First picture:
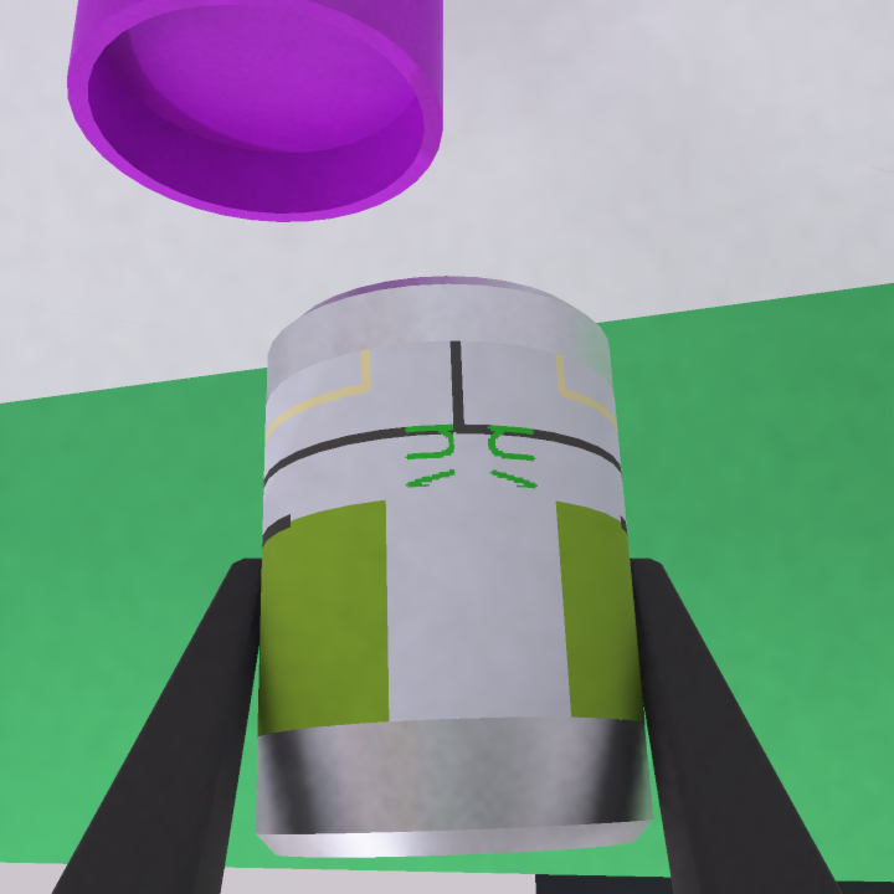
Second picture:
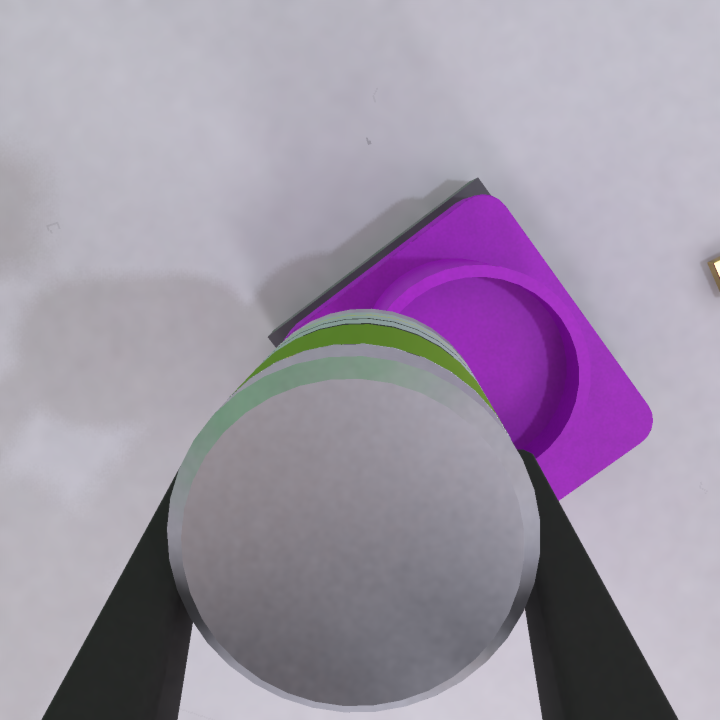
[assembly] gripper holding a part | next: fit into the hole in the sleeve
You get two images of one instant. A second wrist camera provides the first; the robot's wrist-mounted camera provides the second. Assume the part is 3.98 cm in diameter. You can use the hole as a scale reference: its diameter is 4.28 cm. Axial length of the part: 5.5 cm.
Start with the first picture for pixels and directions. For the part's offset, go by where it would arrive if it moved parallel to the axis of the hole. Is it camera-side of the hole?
Yes.

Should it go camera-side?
No.

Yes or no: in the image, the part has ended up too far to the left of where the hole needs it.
No

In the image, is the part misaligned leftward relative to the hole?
No

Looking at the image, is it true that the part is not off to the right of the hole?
No

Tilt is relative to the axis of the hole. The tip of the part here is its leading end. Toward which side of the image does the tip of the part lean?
Left
